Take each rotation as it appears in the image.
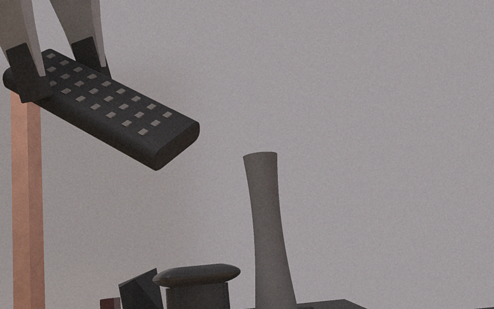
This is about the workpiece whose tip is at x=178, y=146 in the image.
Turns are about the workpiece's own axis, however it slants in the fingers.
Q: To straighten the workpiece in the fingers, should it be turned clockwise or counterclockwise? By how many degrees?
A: Clockwise, 17.9°
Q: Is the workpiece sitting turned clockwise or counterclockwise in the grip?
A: Counterclockwise
